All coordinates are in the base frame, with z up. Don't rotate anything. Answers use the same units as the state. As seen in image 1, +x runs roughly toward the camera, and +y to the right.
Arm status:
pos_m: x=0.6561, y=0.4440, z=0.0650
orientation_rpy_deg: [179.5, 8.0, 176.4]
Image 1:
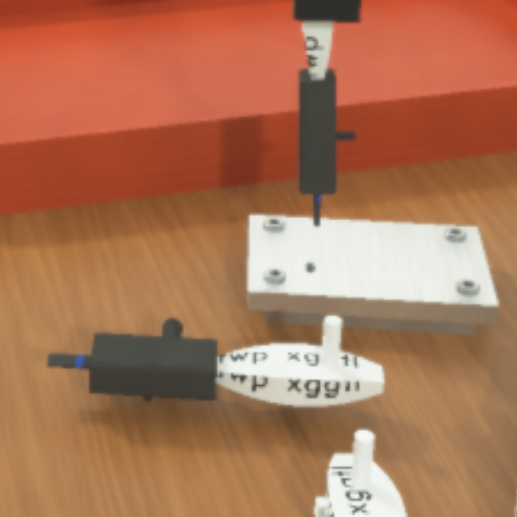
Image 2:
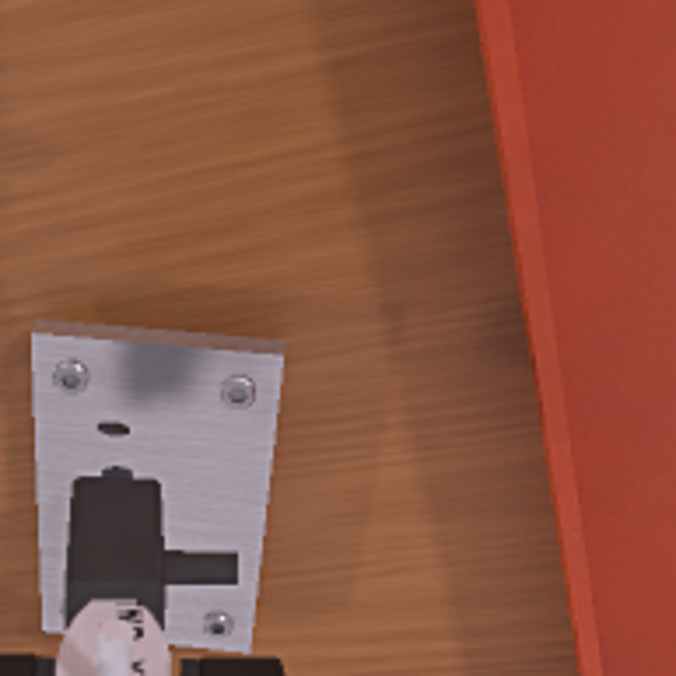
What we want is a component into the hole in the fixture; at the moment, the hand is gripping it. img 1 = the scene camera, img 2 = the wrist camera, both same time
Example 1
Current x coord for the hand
0.6561 m
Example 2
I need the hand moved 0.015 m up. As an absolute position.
x=0.6561, y=0.4440, z=0.0800
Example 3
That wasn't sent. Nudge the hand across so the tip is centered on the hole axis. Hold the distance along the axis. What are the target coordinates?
x=0.6580, y=0.4430, z=0.0650
